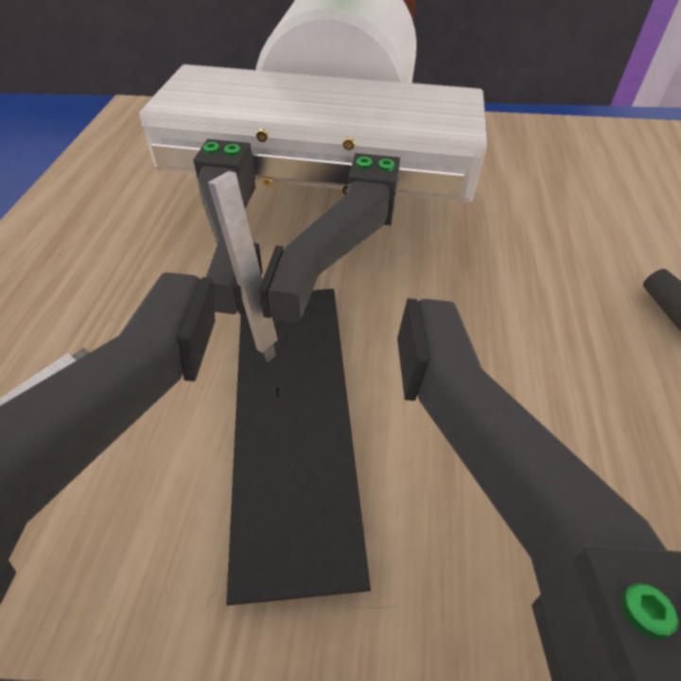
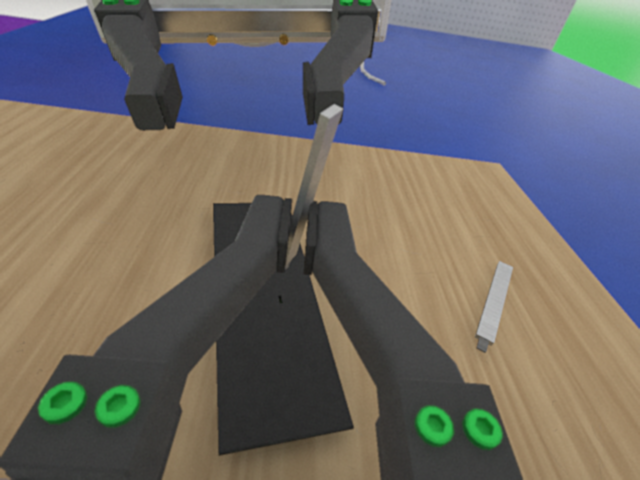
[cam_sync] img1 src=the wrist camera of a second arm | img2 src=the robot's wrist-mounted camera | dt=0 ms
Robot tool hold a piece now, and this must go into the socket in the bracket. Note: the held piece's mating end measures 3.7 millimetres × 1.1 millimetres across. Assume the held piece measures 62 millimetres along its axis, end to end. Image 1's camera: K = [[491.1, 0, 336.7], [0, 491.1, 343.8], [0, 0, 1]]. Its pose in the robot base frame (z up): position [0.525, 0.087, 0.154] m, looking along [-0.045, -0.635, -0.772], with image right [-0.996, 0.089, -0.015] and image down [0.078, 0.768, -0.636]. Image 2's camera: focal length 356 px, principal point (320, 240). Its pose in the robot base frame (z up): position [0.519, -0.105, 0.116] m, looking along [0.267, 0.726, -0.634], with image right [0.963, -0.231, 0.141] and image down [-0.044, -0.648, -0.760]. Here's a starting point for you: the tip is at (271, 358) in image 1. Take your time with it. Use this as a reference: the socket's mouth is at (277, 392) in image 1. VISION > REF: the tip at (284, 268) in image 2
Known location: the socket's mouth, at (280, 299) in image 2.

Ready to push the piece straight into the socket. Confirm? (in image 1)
No. Swing the piece's top 3 degrees right and 9 degrees to the near side, pivoting on its tip. Turn it 42 degrees counterclockwise, as seen from its top. Move the piece 1 mm to the near side. Then guide it straight in.
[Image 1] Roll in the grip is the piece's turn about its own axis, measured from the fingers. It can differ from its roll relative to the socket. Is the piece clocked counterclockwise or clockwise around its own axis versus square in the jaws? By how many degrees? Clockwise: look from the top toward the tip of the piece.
Hard to tell from this view: probably between 50 degrees clockwise and 22 degrees clockwise. A closer look or another angle would help.
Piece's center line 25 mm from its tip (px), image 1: (254, 298)
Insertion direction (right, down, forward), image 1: [0.02, 0.64, 0.77]
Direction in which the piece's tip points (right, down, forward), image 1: [0.11, 0.74, 0.67]
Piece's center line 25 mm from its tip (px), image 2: (299, 220)
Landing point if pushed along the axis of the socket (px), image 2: (281, 302)
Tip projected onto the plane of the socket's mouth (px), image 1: (277, 389)
